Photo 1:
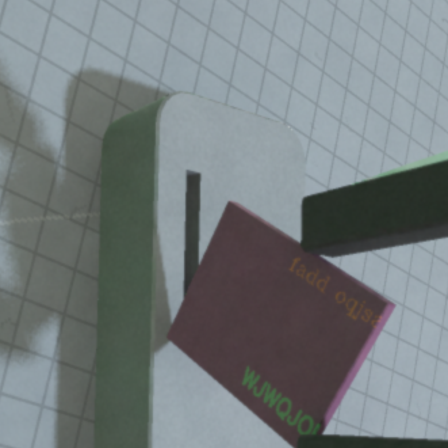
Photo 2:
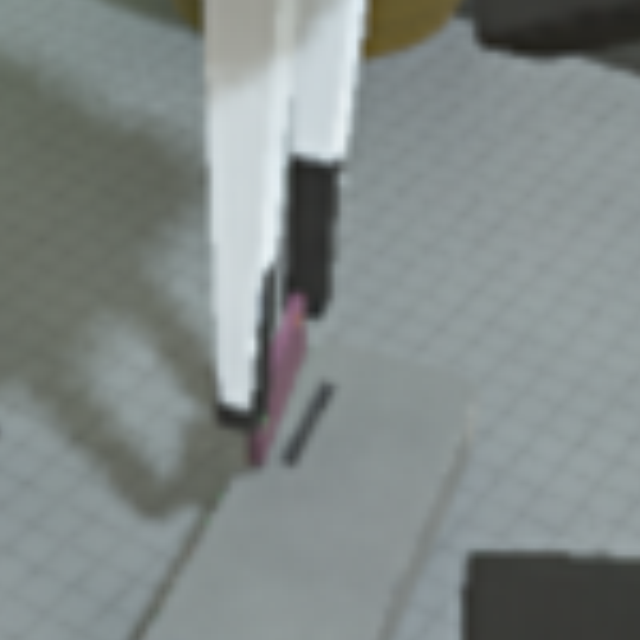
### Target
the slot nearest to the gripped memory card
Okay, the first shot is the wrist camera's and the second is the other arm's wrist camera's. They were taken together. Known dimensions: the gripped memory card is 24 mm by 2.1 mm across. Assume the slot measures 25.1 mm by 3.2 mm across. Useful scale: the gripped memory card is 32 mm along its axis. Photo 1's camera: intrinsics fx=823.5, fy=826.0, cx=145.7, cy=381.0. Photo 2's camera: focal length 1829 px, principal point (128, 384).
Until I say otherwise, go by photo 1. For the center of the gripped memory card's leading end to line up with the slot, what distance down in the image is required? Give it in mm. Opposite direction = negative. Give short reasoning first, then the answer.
Leading end at (199, 271), slot at (191, 245)
Gap along the axis ≈ 6.8 mm
Pushed straight in, it lands at (173, 276)
Its miss has a component of 26.3 px down in the image
Scale that way ≈ 6.12 px/mm
Offset = 26.3 / 6.12 = 4.3 mm
Final answer: -4.3
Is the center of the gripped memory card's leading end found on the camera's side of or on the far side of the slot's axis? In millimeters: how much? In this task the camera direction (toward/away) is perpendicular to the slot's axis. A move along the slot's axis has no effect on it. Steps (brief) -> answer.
Photo 1: leading end at (199, 271), slot at (191, 245)
Photo 2: leading end at (279, 408), slot at (307, 423)
Let g be the gap along the axis, d the offset away from photo 1's camera, and s the offset downward in photo 1
s ≈ 4.3 mm
In photo 1 it looks 0.4 mm out along the axis: 0.66 g + 0.76 d - 0.02 s = 0.4
In photo 2 it looks -5.3 mm across the axis (right is positive): 1.0 d = -5.3
Solving: g = 6.8 mm, d = -5.3 mm
Final answer: 5.3 mm to the camera's side
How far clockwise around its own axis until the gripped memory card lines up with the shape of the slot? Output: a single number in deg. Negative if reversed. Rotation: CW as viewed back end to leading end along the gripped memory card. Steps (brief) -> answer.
Across its leading end, its midline runs from (169, 337) to (232, 200)
Matched to the slot, that would run from (169, 337) to (232, 200)
So it's rolled about 0°
Final answer: 0
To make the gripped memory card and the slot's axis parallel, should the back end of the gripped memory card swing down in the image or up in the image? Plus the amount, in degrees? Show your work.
Leading end at (199, 271)
30 mm back along its center line: (337, 375)
If it were straight, that would be at (352, 242)
The difference has a component of 129.5 px down in the image
At about 7.59 px/mm, that's 129.5 / 7.59 = 17.1 mm
Its back end leans asin(17.1 / 30) = 35° that way, so its leading end points up in the image
Final answer: 35° up
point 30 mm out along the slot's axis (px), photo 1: (331, 213)
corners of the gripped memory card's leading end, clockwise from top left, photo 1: (227, 199), (236, 201), (174, 337), (165, 336)
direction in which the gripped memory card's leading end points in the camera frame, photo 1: [-0.58, -0.55, 0.60]
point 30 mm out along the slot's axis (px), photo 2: (316, 295)
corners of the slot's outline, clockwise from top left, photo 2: (321, 381), (336, 385), (293, 467), (277, 462)
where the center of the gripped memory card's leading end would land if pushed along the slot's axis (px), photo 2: (278, 436)
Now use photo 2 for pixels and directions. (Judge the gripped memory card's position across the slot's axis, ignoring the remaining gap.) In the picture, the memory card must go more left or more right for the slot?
More right
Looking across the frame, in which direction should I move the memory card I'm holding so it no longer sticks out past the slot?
To the right.
